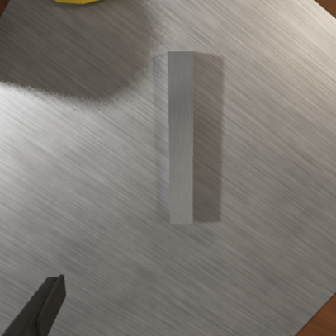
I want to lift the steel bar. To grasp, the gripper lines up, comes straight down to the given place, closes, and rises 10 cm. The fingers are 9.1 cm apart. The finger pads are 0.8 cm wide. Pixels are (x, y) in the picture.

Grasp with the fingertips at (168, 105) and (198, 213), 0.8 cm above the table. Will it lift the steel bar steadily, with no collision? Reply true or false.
false
